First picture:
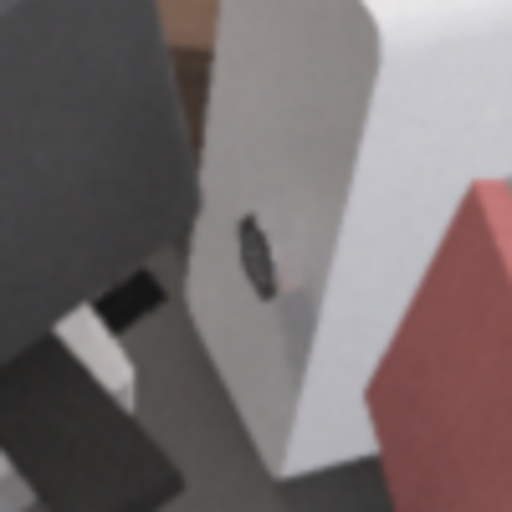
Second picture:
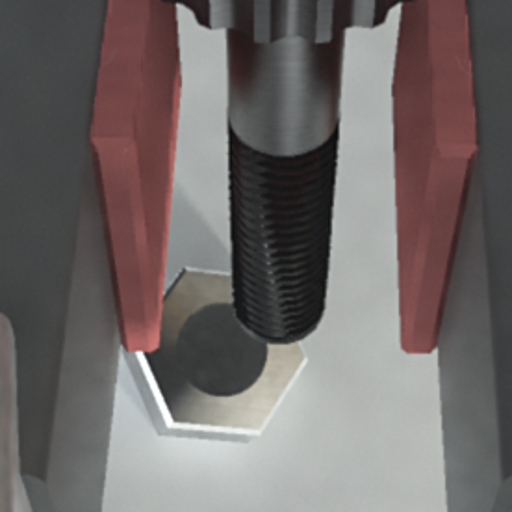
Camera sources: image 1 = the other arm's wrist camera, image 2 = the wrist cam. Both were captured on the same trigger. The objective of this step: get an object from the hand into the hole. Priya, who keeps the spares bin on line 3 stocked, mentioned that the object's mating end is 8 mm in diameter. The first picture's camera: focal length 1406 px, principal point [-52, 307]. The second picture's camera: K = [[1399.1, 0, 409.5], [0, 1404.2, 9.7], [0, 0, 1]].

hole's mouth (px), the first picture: [256, 257]
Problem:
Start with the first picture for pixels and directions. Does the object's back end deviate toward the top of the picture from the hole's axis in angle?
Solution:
no
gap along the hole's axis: 18 mm
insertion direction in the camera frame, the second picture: [-0.37, 0.41, 0.84]
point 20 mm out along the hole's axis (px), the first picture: [145, 285]
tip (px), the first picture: [155, 282]
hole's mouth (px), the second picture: [222, 349]
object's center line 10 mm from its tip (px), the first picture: [108, 317]
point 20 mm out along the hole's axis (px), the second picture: [283, 299]
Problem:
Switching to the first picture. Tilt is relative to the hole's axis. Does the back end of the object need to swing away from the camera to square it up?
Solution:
No
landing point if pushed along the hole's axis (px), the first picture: [255, 257]
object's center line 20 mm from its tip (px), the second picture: [282, 170]
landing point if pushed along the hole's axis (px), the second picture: [224, 348]
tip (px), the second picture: [279, 304]
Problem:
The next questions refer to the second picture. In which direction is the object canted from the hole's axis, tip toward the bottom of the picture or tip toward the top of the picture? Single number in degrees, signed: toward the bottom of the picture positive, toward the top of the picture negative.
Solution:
15
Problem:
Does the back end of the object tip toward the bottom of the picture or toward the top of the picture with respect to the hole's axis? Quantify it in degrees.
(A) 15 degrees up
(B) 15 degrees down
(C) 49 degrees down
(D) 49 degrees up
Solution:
A
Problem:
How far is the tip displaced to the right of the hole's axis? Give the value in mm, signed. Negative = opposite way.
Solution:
0
